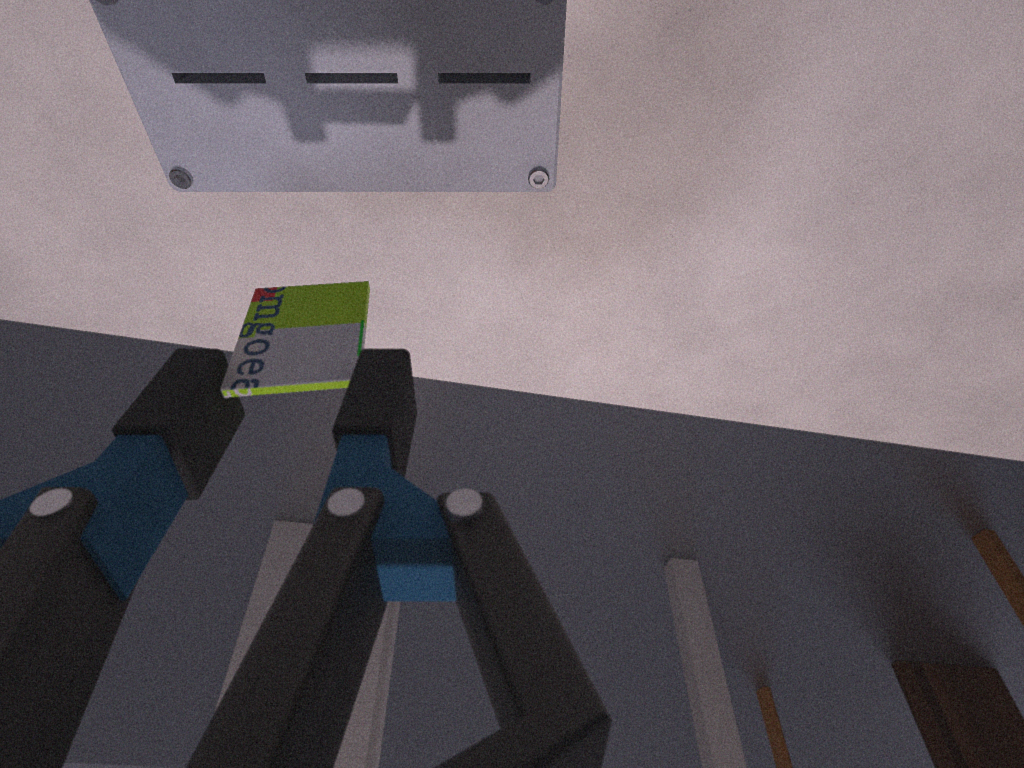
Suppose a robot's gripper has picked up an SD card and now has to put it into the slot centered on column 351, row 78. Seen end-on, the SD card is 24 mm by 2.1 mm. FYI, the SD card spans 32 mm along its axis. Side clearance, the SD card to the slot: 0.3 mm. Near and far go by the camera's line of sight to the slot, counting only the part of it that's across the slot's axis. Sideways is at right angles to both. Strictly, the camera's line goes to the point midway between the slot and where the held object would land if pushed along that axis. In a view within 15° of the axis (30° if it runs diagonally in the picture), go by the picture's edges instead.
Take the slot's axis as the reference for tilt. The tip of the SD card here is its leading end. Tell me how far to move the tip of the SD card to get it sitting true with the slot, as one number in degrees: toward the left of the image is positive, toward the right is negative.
-4°
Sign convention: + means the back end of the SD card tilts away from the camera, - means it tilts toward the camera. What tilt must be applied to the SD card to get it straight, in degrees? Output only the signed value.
+6
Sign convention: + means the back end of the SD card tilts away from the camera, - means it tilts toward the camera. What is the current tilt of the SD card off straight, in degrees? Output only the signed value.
-6
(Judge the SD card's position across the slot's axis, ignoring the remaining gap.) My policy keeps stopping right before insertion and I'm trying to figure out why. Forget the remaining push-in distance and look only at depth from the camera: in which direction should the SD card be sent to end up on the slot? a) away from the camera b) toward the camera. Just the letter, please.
b
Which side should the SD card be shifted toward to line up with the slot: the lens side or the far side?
the lens side
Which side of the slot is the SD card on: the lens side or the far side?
the far side
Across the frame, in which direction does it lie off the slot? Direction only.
right
